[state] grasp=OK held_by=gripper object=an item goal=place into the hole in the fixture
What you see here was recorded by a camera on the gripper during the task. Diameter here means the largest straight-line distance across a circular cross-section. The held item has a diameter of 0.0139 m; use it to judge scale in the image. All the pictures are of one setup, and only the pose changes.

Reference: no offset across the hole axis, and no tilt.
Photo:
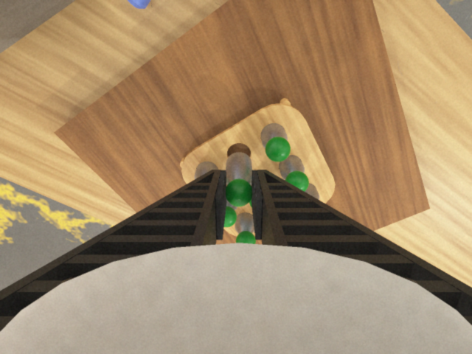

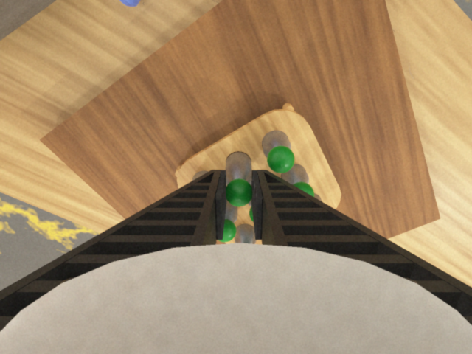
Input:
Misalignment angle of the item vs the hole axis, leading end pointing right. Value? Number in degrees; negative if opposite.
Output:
0
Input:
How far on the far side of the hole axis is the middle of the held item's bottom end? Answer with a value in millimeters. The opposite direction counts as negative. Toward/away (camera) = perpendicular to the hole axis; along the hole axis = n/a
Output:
0
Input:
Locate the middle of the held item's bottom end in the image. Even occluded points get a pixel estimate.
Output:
[238, 163]
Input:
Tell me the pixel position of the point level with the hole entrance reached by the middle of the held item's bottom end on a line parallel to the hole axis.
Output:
[238, 163]
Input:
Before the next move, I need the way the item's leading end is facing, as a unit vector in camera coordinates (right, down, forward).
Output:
[-0.01, -0.50, 0.86]

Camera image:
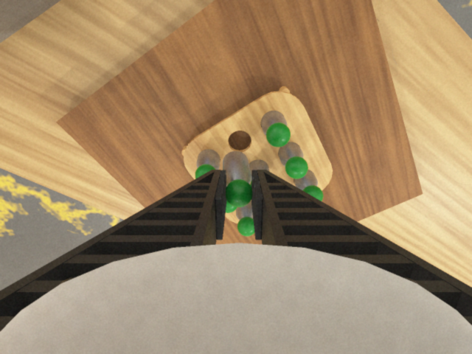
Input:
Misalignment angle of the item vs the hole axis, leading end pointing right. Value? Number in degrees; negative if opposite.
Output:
-2
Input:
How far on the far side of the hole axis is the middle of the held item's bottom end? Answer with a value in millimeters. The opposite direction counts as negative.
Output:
4
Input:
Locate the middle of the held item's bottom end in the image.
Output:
[235, 162]
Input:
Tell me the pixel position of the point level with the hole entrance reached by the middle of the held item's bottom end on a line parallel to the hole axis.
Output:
[235, 147]
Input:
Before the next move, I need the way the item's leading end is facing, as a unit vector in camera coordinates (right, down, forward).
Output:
[-0.07, -0.54, 0.84]

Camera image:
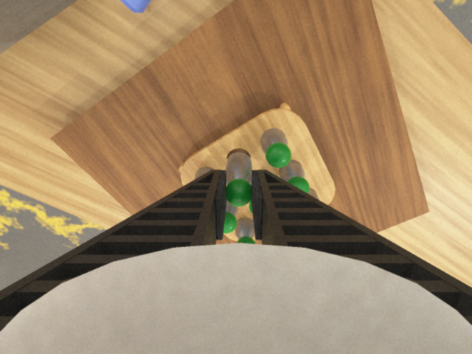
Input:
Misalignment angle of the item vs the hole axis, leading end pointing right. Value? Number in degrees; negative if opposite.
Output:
1
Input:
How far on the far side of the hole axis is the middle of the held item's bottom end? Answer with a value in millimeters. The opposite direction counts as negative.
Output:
-2
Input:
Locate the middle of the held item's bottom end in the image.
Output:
[239, 163]
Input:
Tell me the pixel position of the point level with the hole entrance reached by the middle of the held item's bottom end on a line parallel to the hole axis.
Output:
[238, 156]
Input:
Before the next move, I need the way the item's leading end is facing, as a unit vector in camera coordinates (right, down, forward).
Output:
[0.00, -0.50, 0.86]

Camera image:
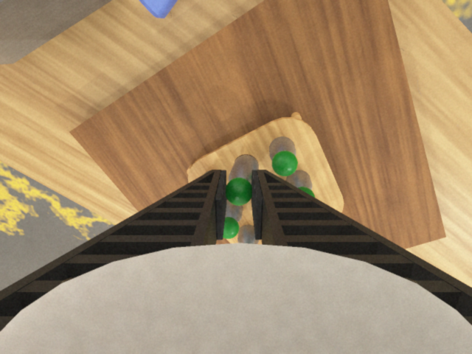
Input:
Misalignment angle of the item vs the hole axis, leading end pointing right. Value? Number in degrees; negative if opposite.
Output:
4
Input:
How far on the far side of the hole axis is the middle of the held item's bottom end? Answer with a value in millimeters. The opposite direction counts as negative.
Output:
-3
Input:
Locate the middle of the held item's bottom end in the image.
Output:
[246, 166]
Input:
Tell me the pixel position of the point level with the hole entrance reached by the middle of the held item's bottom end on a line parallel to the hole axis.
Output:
[247, 161]
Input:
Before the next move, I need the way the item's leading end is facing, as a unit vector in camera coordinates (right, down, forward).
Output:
[0.14, -0.43, 0.89]

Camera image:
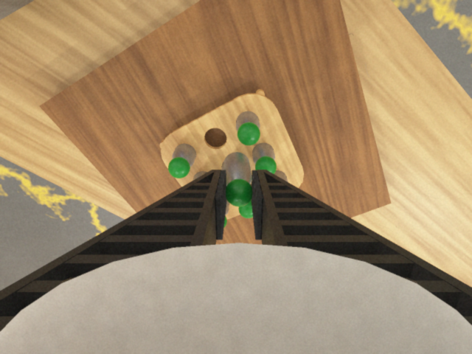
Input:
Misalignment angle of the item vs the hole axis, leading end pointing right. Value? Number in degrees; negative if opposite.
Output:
-3
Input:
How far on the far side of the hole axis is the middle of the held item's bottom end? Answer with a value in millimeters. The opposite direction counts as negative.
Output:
2
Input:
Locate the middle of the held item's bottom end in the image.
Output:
[236, 163]
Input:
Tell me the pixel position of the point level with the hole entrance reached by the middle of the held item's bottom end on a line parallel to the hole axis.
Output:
[236, 144]
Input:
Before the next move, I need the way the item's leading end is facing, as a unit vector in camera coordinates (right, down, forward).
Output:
[-0.05, -0.51, 0.86]

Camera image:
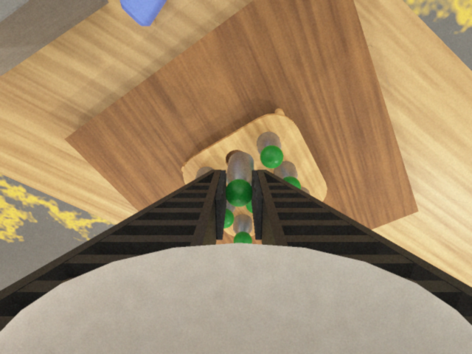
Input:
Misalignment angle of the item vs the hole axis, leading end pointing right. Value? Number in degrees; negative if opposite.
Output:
2
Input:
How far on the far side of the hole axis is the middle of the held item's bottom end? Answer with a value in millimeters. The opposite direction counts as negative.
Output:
-8
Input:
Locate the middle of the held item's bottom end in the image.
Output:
[241, 162]
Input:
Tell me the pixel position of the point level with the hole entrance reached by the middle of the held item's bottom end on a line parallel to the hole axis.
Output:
[241, 148]
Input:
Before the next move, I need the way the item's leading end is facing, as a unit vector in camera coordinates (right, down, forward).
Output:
[0.04, -0.52, 0.85]

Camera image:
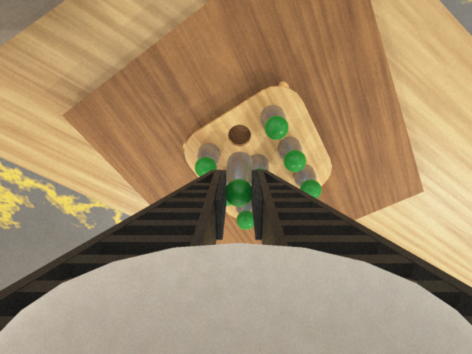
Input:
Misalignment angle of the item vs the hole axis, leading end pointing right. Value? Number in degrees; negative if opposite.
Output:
1
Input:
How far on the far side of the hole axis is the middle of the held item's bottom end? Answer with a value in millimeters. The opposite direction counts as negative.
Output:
7
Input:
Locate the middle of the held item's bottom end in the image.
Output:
[239, 162]
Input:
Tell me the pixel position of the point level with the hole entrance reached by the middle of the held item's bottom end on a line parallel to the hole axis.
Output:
[239, 145]
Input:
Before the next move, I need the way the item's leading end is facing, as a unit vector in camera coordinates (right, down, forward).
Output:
[0.02, -0.52, 0.85]
